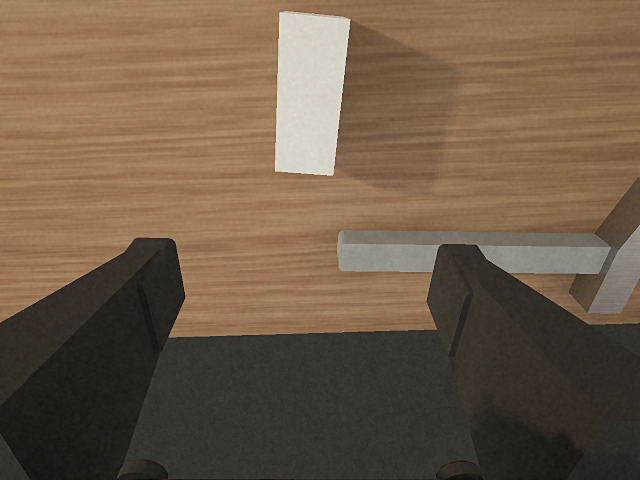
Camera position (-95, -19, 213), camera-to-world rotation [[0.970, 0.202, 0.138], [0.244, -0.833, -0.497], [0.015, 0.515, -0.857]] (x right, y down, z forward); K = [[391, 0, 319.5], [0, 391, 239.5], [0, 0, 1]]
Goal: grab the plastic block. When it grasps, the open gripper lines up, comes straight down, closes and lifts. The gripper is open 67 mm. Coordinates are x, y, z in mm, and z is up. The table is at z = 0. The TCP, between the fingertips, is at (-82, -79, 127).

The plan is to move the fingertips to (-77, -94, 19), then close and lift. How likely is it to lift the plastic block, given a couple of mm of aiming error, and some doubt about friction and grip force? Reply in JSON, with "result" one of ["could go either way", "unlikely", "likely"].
{"result": "could go either way"}

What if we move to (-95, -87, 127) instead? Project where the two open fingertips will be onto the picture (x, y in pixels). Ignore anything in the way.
(128, 286) and (374, 290)

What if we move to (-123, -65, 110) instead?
(45, 164) and (294, 171)

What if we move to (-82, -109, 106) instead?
(193, 302) and (383, 305)

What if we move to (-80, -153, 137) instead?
(164, 461) and (360, 462)
